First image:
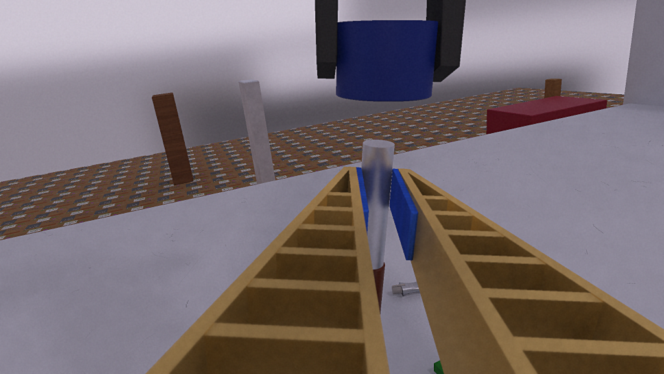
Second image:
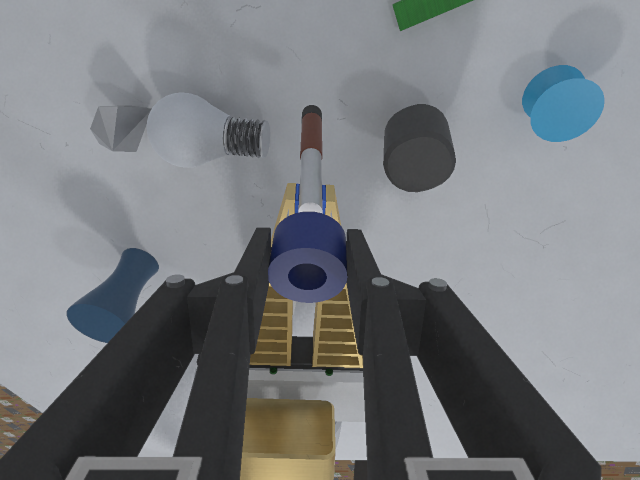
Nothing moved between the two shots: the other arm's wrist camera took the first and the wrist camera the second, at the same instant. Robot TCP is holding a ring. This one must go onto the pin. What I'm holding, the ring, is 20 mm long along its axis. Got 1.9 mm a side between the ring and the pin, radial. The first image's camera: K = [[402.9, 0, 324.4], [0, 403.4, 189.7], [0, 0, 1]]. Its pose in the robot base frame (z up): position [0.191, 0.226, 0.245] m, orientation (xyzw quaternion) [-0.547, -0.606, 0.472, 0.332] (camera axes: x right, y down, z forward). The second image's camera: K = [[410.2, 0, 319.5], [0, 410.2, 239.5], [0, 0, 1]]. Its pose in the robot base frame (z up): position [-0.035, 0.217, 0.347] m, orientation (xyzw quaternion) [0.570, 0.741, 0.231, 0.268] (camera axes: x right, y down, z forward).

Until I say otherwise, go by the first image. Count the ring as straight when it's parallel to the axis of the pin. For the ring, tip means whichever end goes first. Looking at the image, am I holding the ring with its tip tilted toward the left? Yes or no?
No
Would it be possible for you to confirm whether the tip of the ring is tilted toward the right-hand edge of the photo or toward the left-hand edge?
It is tilted toward the right-hand edge.
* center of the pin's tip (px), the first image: [378, 143]
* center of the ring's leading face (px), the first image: [383, 95]
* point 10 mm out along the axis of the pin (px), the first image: [381, 111]
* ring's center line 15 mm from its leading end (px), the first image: [385, 40]
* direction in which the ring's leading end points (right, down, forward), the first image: [0.00, 0.94, 0.35]
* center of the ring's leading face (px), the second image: [309, 239]
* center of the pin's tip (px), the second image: [310, 212]
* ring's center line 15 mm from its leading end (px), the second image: [308, 267]
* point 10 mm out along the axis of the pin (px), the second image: [310, 228]
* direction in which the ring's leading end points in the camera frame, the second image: [0.02, -0.66, 0.75]
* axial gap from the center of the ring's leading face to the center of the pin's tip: 15 mm
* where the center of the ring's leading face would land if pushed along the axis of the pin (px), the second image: [310, 214]
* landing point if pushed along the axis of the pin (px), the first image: [379, 144]
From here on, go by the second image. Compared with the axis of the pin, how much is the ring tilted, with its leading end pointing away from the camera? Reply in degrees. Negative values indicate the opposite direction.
1
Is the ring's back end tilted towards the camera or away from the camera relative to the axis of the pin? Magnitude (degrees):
towards, 1 deg
